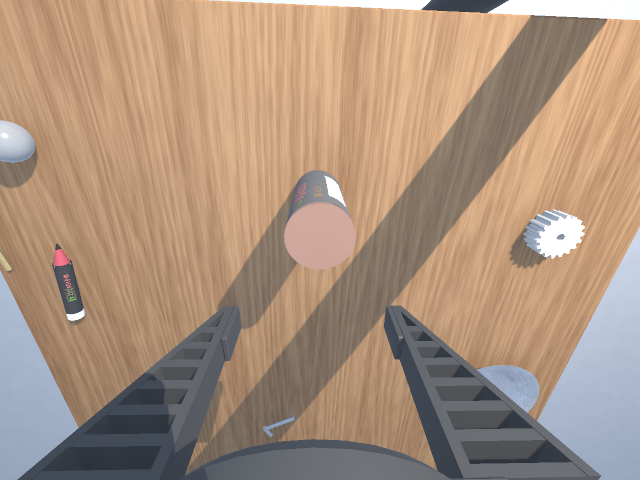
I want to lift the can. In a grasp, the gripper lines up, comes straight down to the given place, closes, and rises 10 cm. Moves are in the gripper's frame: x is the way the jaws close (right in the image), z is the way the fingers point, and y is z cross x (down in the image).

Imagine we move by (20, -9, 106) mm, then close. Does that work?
No.

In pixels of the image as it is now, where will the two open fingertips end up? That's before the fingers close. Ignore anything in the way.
(295, 220) and (379, 221)

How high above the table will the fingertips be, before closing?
112 mm
